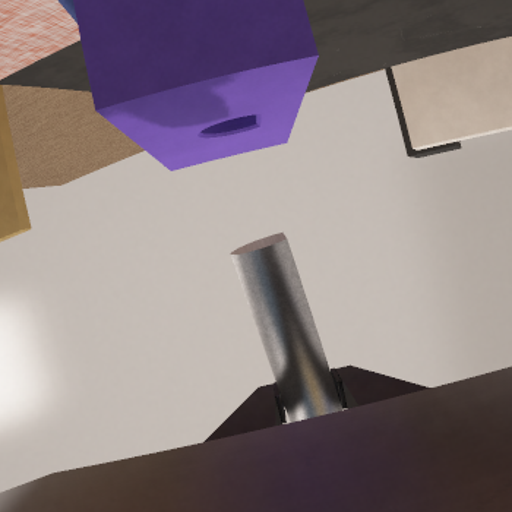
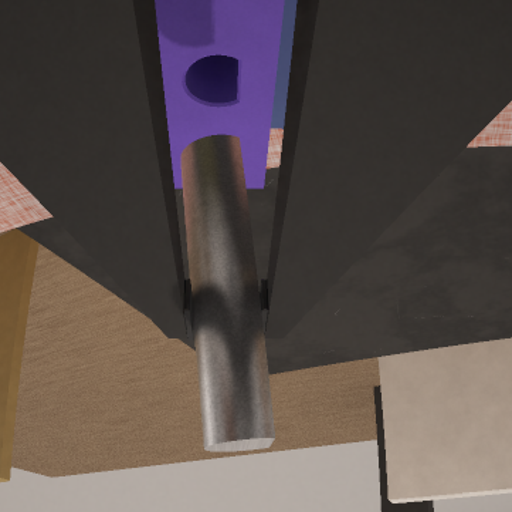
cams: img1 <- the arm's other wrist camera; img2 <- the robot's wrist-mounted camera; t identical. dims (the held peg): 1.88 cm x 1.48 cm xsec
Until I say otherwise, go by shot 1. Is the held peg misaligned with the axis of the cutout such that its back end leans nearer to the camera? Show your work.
If it were straight, the held peg would be seen about 91° from end-on
It's seen about 97° from end-on
Its back end leans 97 - 91 = 6° further from the camera, so its tip points nearer to the camera
Answer: no

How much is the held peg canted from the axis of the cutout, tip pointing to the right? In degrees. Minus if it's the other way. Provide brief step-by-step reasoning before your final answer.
Tip at [265, 242]
30 mm back along its center line: [300, 347]
If it were straight, that would be at [291, 353]
The difference has a component of 10.3 px to the right
At about 3.77 px/mm, that's 10.3 / 3.77 = 2.7 mm
Its back end leans asin(2.7 / 30) = 5° that way, so its tip points to the left
Answer: -5

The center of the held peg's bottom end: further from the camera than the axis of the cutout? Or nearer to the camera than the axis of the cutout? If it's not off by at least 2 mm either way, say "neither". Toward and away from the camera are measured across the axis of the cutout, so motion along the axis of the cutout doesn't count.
neither
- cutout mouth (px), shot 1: [236, 126]
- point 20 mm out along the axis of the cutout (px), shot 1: [255, 200]
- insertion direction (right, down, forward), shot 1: [-0.23, -0.96, -0.16]
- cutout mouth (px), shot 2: [218, 81]
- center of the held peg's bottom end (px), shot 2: [217, 156]
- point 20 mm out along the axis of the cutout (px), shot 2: [217, 127]
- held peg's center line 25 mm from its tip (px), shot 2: [226, 240]
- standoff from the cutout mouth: 31.0 mm
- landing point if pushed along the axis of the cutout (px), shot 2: [218, 81]
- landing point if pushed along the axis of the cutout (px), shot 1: [236, 126]

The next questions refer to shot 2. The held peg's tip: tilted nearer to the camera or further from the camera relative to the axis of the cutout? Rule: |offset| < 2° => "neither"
nearer

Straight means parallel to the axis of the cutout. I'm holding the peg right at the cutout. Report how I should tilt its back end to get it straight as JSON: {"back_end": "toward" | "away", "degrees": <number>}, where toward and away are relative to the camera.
{"back_end": "toward", "degrees": 7}
